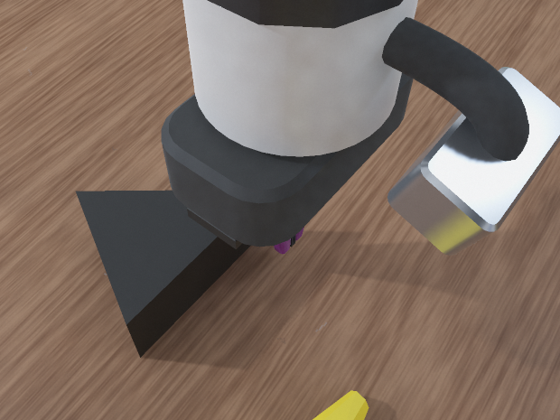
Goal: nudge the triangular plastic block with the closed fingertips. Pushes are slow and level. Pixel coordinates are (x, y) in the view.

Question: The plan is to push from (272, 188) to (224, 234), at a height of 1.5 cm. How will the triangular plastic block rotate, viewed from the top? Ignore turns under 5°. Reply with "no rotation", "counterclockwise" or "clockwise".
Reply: clockwise
